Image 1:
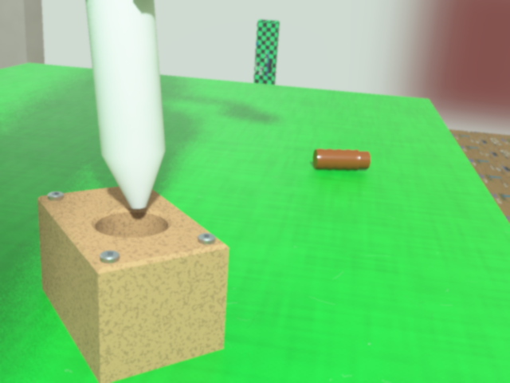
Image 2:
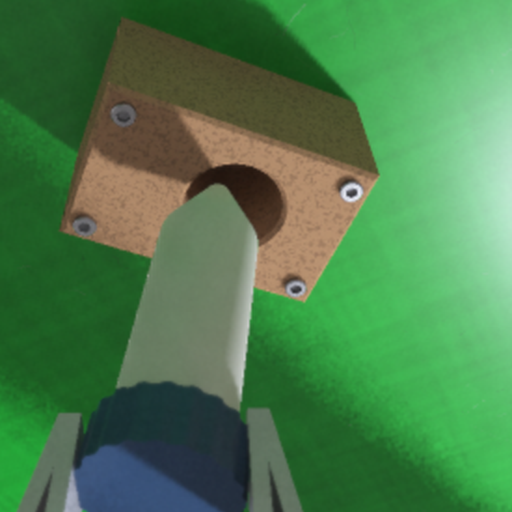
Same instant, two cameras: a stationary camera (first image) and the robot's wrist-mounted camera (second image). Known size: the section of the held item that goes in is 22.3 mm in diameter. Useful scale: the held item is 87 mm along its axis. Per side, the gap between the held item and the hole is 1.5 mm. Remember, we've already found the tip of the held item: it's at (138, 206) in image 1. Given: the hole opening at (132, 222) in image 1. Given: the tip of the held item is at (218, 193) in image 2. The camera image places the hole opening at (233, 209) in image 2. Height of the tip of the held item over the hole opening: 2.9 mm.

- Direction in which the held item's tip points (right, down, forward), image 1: [0.04, 0.97, 0.26]
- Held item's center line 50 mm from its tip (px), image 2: (190, 336)
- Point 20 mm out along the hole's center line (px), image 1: (132, 167)
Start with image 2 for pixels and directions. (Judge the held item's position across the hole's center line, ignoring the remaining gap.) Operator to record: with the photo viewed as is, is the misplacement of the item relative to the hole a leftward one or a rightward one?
Leftward
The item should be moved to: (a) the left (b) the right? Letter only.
b
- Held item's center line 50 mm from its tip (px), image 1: (125, 65)
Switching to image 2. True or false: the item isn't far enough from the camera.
True
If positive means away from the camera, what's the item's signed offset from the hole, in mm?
-6.8 mm
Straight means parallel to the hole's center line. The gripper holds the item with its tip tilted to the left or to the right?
The tip is tilted to the right.
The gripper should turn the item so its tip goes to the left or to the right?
So the tip goes to the left.
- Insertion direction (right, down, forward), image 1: [-0.06, 0.94, 0.33]
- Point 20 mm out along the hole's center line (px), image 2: (235, 258)
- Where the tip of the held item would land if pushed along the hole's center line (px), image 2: (217, 187)
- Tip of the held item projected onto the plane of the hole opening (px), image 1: (138, 214)
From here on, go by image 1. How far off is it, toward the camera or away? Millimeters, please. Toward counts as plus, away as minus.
-7.4 mm
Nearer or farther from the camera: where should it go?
nearer
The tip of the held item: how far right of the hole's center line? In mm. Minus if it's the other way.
2.2
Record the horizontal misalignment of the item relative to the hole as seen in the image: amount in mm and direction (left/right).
2.2 mm right
